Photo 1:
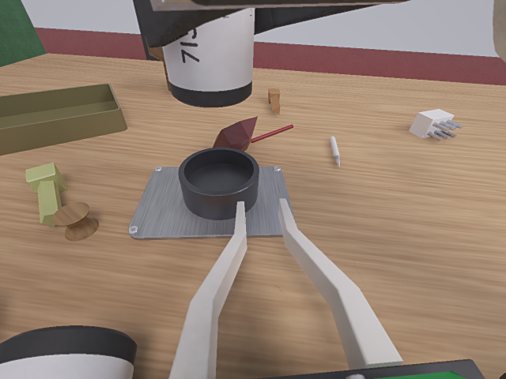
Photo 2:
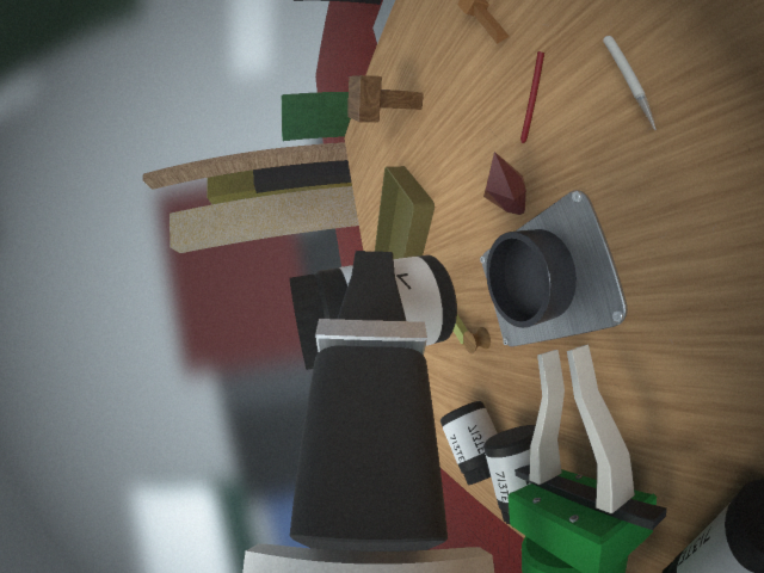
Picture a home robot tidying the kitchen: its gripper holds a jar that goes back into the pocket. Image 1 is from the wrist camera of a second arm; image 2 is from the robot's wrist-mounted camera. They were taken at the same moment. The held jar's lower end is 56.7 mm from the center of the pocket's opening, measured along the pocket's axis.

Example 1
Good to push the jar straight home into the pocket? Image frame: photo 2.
Yes. It's lined up and straight, so guide it straight in.
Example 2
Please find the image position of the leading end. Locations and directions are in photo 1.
[212, 93]
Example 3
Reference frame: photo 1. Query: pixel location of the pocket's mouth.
[219, 168]
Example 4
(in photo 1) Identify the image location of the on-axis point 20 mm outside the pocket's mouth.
[217, 145]
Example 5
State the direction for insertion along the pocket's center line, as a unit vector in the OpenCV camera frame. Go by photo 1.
[-0.04, 0.75, 0.66]
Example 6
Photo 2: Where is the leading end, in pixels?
[436, 297]
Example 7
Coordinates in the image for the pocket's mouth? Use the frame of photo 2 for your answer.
[514, 280]
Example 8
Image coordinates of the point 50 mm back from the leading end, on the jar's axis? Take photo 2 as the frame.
[346, 315]
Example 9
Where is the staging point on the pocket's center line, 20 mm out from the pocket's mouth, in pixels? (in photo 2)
[490, 285]
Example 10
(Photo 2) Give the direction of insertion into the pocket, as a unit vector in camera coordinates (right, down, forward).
[0.94, -0.16, 0.30]
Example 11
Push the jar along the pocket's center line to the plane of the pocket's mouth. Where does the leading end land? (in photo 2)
[514, 282]
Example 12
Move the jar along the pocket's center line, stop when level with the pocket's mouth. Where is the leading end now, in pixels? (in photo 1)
[218, 168]
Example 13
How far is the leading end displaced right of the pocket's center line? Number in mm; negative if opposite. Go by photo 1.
-1
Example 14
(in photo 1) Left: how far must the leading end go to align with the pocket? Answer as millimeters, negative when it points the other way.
-1
